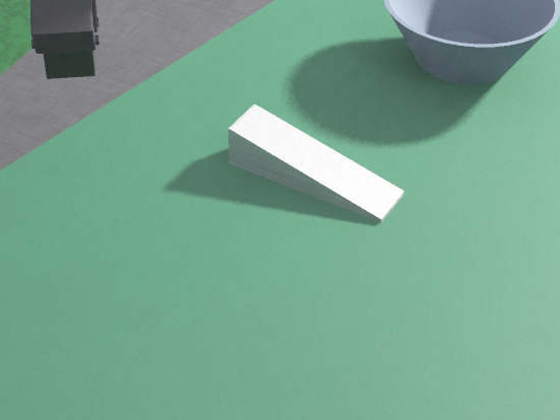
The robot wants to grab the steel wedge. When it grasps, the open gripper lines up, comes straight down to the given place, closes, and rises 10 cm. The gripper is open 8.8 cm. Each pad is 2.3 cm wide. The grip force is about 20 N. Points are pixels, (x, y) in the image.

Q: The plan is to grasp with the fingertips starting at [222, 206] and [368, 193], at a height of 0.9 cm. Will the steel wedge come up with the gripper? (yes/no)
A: no
